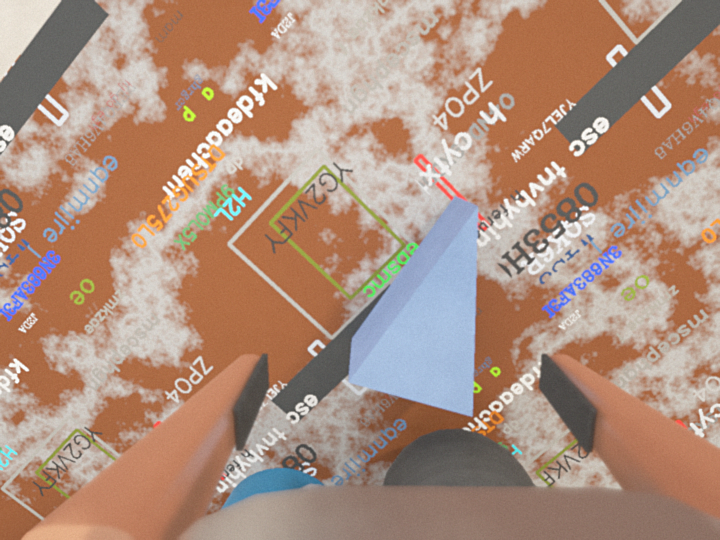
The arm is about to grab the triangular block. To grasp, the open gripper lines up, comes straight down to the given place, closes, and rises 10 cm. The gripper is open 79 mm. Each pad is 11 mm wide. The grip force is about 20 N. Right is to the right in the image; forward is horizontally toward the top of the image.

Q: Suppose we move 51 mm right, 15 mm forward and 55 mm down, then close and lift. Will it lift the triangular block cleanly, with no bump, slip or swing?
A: No

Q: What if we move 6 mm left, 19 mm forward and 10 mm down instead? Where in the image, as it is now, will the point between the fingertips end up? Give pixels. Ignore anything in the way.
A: [382, 296]

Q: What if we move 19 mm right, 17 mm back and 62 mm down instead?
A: [437, 344]

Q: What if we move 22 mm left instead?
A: [328, 370]

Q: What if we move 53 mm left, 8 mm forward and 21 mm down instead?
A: [241, 318]

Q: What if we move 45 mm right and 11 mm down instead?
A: [544, 356]

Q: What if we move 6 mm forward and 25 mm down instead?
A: [398, 322]

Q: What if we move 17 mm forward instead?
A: [404, 314]

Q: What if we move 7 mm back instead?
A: [403, 393]
